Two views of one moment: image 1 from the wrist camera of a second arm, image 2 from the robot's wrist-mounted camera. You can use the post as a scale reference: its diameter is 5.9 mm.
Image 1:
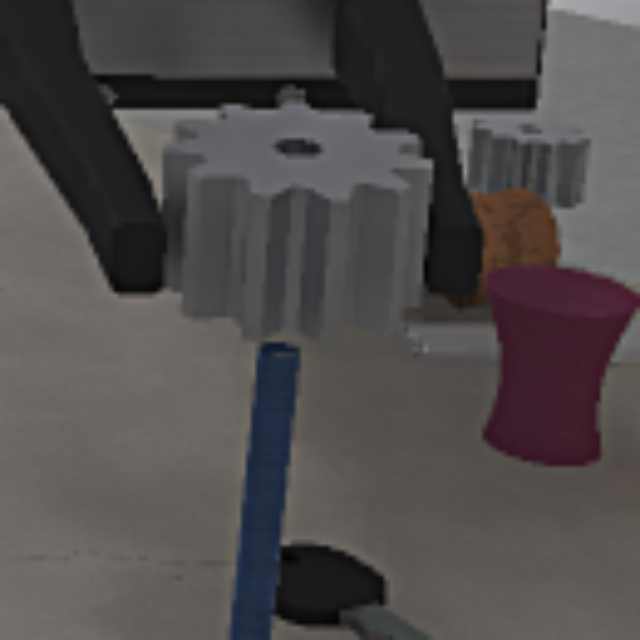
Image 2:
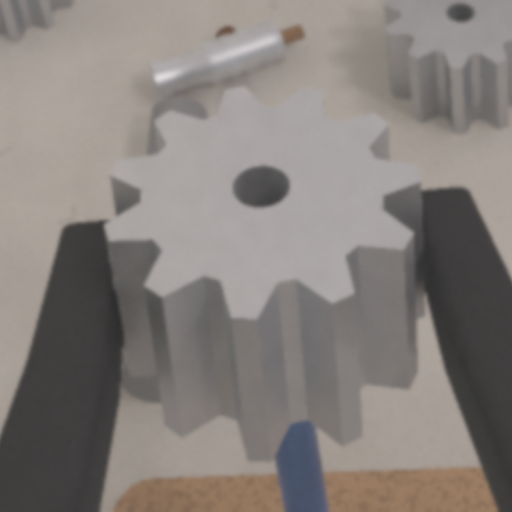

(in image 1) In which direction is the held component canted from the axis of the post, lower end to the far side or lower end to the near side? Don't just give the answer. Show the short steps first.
If it were straight, the held component would be seen about 72° from end-on
It's seen about 65° from end-on
Its rear end leans 72 - 65 = 7° to the near side, so its lower end points to the far side
Answer: far side
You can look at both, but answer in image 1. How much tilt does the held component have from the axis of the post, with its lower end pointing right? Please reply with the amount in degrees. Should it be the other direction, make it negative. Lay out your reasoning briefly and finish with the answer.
Lower end at (288, 286)
10 mm back along its center line: (293, 217)
If it were straight, that would be at (295, 214)
The difference has a component of 2.1 px left
At about 7.5 px/mm, that's 2.1 / 7.5 = 0.3 mm
Its rear end leans asin(0.3 / 10) = 2° that way, so its lower end points right
Answer: +2
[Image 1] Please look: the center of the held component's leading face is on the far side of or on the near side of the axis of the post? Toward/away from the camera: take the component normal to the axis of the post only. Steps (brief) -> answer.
Image 1: lower end at (288, 286), post at (279, 350)
Image 2: lower end at (273, 319), post at (284, 380)
Let g be the gap along the axis, d the offset away from image 1's camera, and s the offset to the right in image 1
s ≈ 0.3 mm
In image 1 it looks 8.6 mm out along the axis: 0.94 g + 0.34 d = 8.6
In image 2 it looks 6.4 mm out along the axis: 0.55 g - 0.8 d + 0.23 s = 6.4
Solving: g = 9.6 mm, d = -1.3 mm
Answer: near side
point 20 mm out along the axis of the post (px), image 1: (294, 208)
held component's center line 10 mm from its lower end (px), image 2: (267, 254)
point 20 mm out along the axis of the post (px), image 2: (264, 269)
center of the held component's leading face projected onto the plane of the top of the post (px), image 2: (282, 369)
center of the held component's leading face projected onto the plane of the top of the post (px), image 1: (281, 353)
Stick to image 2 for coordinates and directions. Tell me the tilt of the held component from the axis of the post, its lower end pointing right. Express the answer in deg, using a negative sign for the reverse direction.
-3
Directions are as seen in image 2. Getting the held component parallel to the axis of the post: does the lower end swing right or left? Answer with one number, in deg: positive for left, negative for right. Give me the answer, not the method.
-3
